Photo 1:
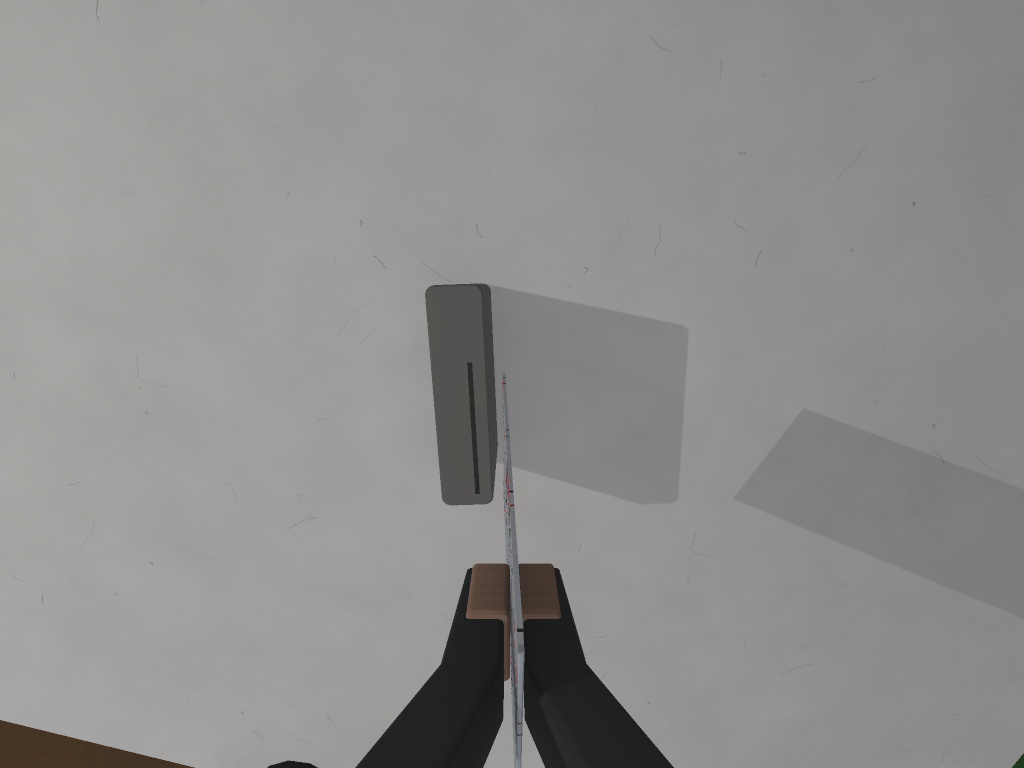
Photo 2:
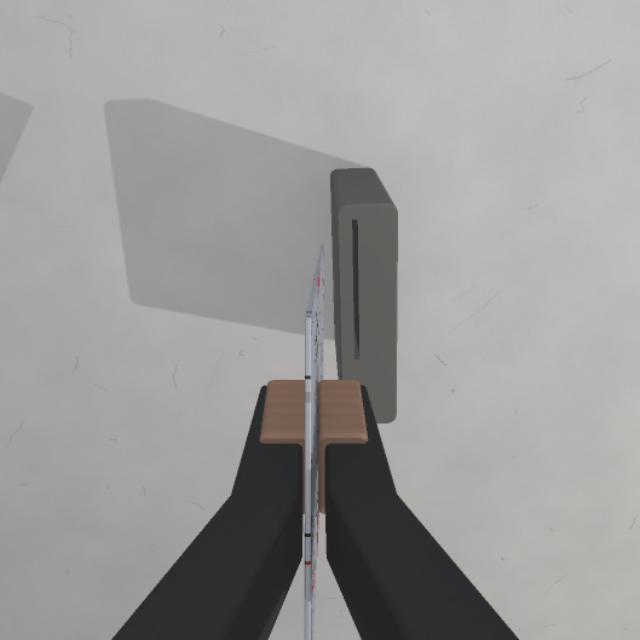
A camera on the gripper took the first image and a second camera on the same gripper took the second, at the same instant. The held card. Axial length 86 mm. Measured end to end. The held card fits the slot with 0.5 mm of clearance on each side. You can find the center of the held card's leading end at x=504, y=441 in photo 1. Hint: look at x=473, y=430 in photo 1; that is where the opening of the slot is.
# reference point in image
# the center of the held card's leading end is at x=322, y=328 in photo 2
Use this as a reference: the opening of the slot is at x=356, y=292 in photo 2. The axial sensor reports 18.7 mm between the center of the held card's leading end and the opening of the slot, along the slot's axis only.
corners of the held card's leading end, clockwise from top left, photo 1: x=502, y=376, x=505, y=376, x=506, y=496, x=503, y=496
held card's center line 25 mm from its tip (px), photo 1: x=506, y=491
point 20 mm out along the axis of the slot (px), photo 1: x=468, y=450
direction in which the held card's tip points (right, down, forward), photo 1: [-0.05, -0.48, 0.88]
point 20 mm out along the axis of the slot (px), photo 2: x=361, y=321
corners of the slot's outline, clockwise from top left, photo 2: x=352, y=220, x=357, y=220, x=359, y=358, x=354, y=358
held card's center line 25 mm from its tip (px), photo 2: x=320, y=355
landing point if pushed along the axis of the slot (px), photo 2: x=321, y=299
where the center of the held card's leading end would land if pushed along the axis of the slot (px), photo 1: x=505, y=423

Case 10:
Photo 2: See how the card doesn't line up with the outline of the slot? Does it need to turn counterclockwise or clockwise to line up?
counterclockwise

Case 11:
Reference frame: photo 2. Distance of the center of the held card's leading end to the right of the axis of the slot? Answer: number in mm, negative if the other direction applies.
-12.7

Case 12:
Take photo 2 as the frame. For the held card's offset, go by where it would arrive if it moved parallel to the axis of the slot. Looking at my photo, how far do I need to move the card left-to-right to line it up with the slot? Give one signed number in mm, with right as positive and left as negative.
+12.7 mm

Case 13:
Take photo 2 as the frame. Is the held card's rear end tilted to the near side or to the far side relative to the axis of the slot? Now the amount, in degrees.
15 deg to the near side

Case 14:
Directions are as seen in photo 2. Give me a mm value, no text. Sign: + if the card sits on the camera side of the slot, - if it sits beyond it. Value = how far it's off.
-1.5

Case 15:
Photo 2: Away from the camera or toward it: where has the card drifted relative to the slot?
Away from it

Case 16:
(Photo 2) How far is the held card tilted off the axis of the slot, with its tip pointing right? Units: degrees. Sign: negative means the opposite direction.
1

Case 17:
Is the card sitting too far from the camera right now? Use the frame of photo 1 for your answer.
No

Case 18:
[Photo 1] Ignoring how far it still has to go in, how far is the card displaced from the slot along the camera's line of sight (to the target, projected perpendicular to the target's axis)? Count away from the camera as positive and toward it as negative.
-4.9 mm
